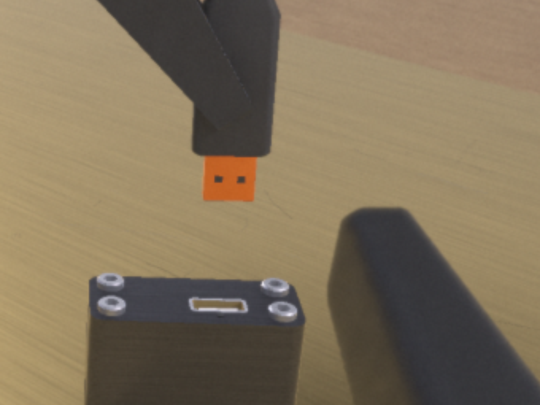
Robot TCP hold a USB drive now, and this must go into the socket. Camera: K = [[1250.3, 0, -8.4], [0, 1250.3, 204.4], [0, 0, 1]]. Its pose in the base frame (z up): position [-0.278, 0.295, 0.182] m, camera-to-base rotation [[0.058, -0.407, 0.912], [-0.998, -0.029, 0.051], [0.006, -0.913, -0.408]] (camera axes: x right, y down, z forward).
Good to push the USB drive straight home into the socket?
Yes. It's lined up and straight, so guide it straight in.
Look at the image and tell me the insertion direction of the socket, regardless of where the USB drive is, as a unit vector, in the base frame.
[0.00, 0.00, -1.00]
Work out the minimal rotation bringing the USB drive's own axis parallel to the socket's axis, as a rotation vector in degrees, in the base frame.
[2, 0, 0]
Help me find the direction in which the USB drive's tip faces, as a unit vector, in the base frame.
[0.00, -0.03, -1.00]
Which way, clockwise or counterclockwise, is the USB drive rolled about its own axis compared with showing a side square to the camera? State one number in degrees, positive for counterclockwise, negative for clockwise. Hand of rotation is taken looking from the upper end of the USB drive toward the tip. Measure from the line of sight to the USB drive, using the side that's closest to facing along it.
7
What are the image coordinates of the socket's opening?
[218, 305]
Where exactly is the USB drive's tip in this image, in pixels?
[227, 197]
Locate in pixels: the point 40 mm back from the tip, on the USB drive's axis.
[237, 36]
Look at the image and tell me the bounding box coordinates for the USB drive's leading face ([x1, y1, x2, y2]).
[201, 193, 254, 201]
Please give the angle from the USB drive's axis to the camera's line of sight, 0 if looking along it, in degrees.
67 degrees
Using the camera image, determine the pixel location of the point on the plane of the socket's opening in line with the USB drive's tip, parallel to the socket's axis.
[217, 305]
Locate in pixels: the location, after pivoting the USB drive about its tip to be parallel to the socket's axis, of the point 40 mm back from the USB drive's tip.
[242, 36]
